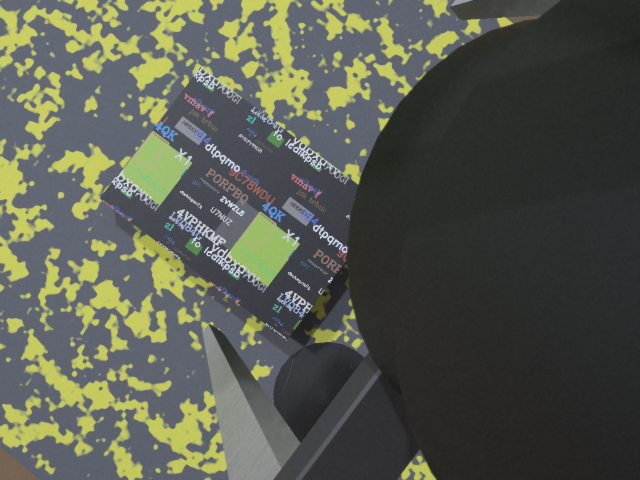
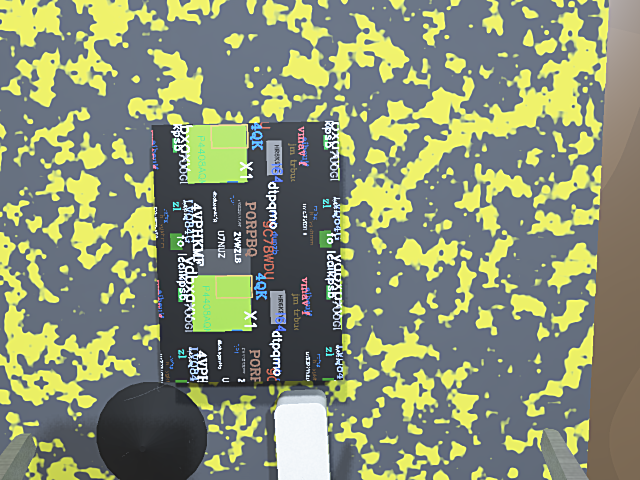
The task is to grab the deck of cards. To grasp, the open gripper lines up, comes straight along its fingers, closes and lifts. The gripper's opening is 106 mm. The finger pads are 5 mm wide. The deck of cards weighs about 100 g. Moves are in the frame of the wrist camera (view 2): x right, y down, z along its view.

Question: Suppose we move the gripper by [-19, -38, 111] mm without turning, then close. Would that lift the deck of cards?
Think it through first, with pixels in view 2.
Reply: Open fingertips: [118, 250] and [388, 246]
Their height above the table: 7 mm
Way in: clear.
The fingers overlap it by 14 mm from their tips.
Width at the pads: 68 mm
Once gripped, the pads press on it head-on.
Weight: about 100 g
Center of mass: [251, 251]
The pads can hold that.
Answer: Yes.
